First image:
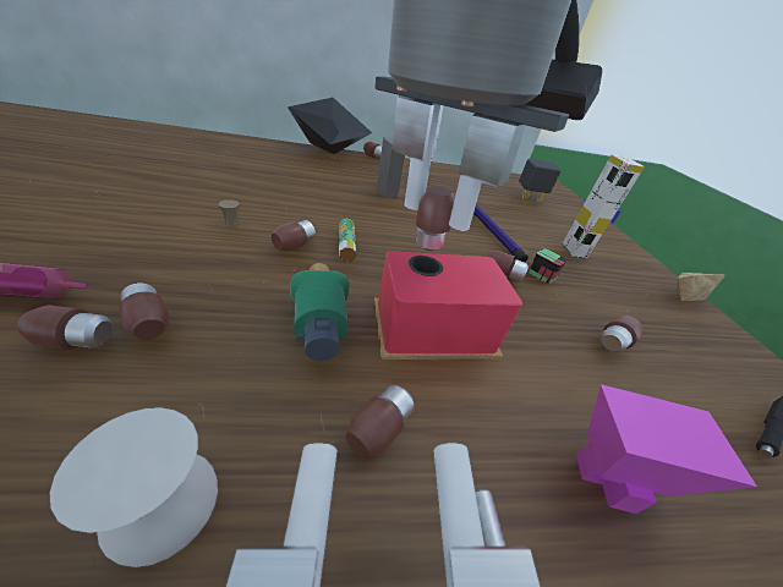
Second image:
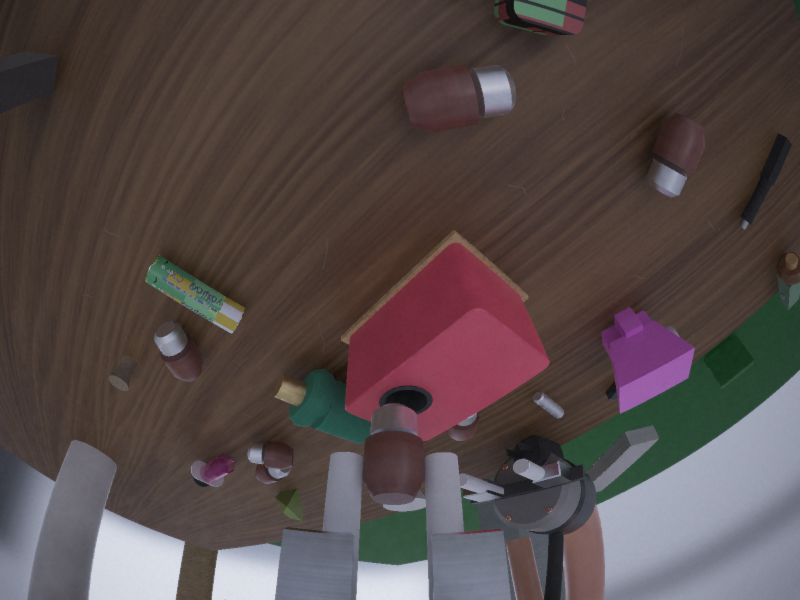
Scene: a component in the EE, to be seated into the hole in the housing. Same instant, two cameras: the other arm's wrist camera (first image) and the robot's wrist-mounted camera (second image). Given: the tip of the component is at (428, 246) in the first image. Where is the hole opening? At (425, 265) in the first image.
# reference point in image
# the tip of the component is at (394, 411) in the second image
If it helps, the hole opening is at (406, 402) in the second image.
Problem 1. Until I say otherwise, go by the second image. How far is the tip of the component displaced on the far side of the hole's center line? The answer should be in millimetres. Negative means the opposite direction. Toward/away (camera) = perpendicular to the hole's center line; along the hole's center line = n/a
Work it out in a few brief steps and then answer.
The second image: tip at (394, 411), hole at (406, 402)
The first image: tip at (428, 246), hole at (425, 265)
Let g be the gap along the axis, d the offset away from the second image's camera, and s the offset to the right in the second image
s ≈ -4.8 mm
In the second image it looks 3.3 mm out along the axis: 0.83 g + 0.56 d + 0.01 s = 3.3
In the first image it looks 11.9 mm out along the axis: 0.85 g - 0.48 d - 0.24 s = 11.9
Solving: g = 8.7 mm, d = -6.9 mm
=> -6.9
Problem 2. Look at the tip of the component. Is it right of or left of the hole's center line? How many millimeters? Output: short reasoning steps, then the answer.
Tip at (394, 411), hole at (406, 402)
Gap along the axis ≈ 8.8 mm
Pushed straight in, it lands at (393, 393)
Its miss has a component of 12.0 px left
Scale that way ≈ 2.51 px/mm
Offset = 12.0 / 2.51 = 4.8 mm
=> left, 4.8 mm
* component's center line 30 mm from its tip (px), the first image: (438, 199)
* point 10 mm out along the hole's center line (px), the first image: (429, 251)
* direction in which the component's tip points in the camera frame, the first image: [-0.11, 0.79, 0.61]
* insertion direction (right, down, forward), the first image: [-0.15, 0.77, 0.62]
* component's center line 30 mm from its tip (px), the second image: (393, 486)
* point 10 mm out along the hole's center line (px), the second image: (407, 423)
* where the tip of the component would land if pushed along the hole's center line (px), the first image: (425, 257)
